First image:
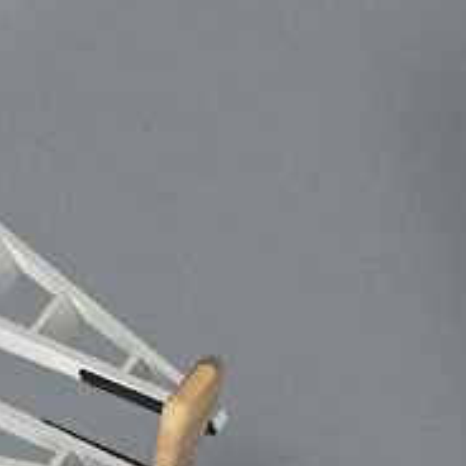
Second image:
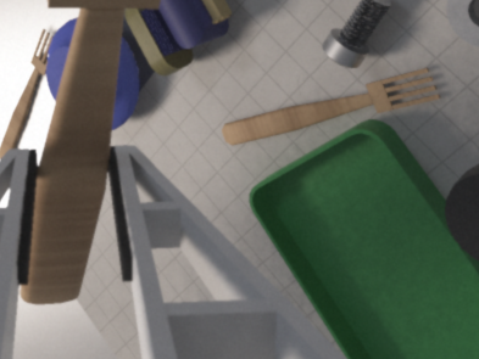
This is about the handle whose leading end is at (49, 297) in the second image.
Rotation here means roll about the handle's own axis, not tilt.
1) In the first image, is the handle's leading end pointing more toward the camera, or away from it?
toward
